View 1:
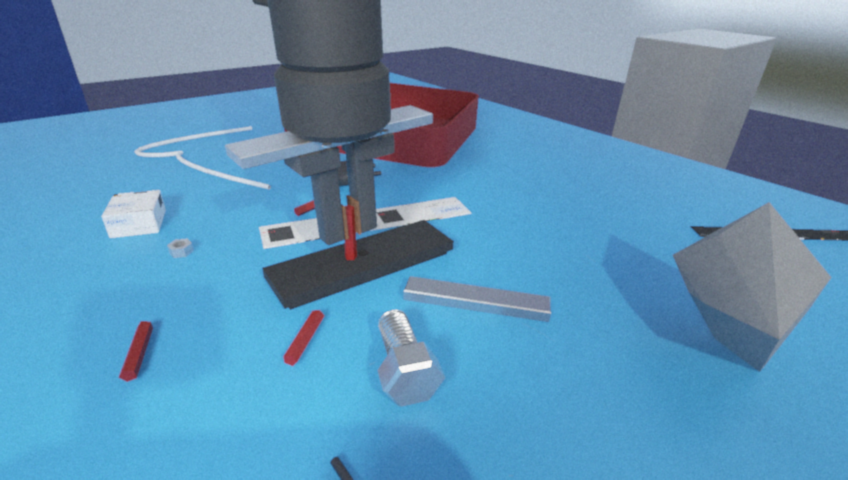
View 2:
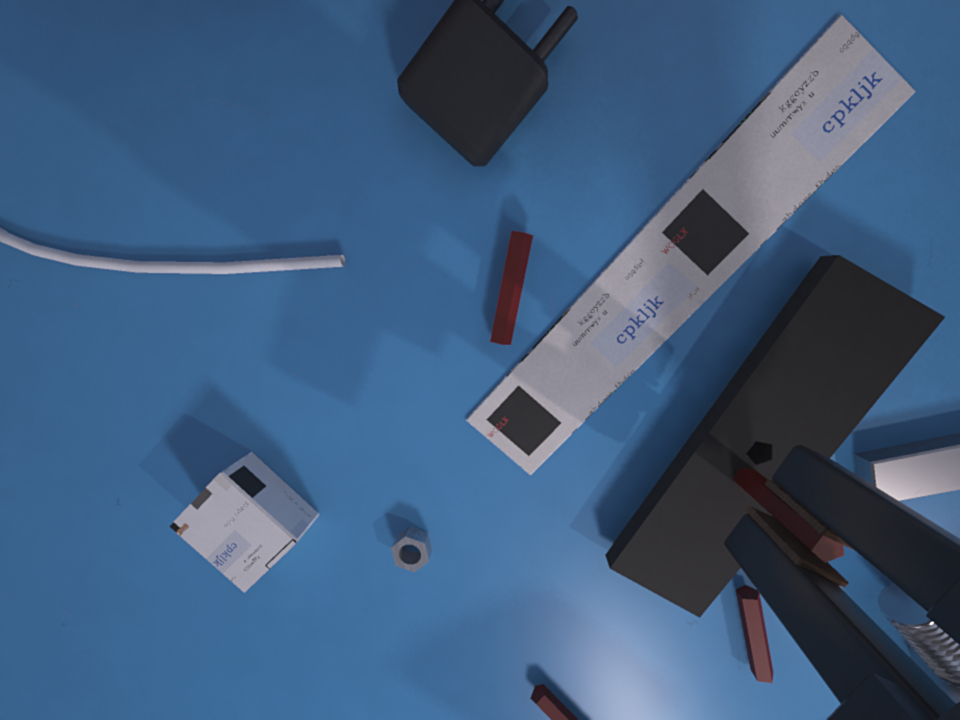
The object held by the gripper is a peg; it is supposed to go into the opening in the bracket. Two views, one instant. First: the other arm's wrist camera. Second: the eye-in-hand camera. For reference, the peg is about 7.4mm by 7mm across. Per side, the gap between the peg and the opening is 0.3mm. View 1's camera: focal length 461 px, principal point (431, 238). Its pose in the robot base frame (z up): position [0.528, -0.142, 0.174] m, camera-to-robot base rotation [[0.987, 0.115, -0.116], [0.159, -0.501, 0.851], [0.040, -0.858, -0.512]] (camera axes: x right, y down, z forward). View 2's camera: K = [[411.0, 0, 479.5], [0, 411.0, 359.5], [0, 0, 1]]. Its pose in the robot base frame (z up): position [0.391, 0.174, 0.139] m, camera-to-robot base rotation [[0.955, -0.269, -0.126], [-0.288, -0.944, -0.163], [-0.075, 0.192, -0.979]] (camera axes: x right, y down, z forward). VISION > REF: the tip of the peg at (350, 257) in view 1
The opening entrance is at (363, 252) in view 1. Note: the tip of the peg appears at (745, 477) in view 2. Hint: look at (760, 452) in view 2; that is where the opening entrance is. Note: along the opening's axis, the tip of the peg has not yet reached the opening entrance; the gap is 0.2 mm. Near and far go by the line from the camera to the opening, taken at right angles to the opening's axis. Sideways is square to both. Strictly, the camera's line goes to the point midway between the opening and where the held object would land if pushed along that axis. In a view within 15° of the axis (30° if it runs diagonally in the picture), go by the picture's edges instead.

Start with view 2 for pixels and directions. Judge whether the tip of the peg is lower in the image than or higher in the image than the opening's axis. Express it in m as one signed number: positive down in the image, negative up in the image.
+0.0090
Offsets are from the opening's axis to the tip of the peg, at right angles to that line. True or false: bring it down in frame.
False
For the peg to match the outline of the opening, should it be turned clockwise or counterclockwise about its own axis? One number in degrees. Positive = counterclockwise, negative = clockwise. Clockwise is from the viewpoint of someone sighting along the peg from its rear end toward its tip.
-3.7
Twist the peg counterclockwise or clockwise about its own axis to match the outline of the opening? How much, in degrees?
clockwise, 3.7°
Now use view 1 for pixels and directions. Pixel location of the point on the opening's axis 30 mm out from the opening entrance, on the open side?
(361, 211)
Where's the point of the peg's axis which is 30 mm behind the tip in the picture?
(348, 215)
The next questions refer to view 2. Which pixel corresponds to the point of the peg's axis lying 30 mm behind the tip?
(812, 534)
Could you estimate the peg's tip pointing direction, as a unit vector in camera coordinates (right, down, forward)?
[0.08, -0.19, 0.98]
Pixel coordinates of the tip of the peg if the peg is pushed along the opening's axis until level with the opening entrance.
(745, 477)
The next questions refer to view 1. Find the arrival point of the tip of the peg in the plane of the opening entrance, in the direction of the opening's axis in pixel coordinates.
(351, 257)
